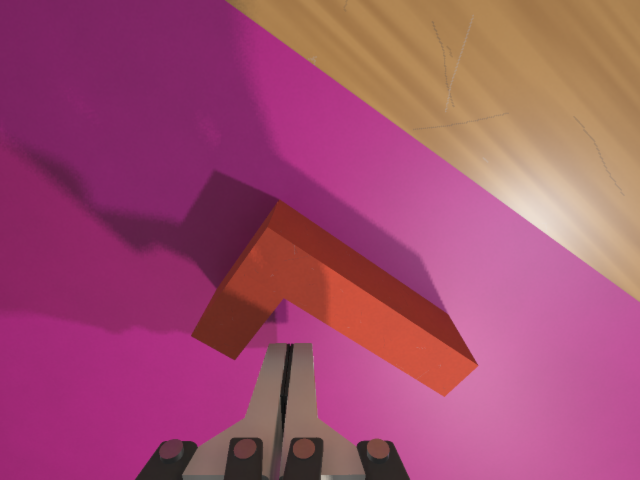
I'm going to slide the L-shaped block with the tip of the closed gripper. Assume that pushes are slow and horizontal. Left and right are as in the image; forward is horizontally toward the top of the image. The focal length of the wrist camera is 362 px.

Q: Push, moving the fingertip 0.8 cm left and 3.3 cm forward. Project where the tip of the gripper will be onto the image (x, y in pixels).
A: (260, 277)

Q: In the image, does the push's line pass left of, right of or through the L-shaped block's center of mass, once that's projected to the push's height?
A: Left of it

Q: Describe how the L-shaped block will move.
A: It slides, and turns clockwise by about 35° (seen from above).

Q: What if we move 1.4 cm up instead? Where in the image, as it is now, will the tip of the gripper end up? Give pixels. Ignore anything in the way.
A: (287, 407)
